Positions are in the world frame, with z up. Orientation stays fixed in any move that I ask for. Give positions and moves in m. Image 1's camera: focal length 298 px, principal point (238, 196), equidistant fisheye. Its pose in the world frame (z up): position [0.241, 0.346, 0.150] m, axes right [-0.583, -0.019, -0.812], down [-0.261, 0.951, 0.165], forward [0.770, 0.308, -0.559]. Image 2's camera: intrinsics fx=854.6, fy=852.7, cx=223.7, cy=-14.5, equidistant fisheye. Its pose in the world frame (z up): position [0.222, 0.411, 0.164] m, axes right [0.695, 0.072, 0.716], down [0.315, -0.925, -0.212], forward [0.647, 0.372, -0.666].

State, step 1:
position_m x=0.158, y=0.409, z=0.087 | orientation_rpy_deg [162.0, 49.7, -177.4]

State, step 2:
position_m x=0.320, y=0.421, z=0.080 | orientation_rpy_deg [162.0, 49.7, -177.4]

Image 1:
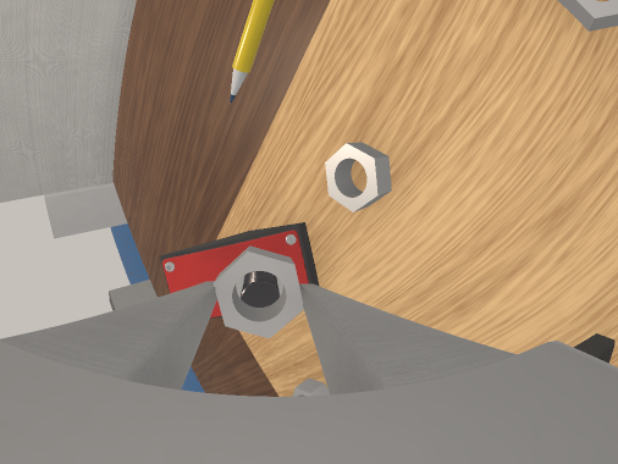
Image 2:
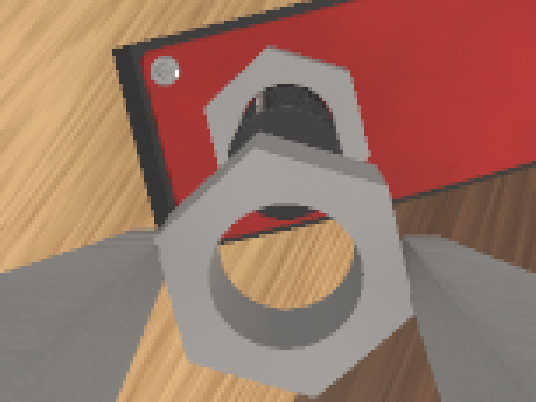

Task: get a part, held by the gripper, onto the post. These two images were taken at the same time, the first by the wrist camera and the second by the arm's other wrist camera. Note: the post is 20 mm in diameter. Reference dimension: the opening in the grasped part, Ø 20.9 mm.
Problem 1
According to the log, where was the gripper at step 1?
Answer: x=0.158, y=0.409, z=0.087

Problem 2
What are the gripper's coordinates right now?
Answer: x=0.320, y=0.421, z=0.080

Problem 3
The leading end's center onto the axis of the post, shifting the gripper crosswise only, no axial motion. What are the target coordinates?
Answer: x=0.317, y=0.431, z=0.082
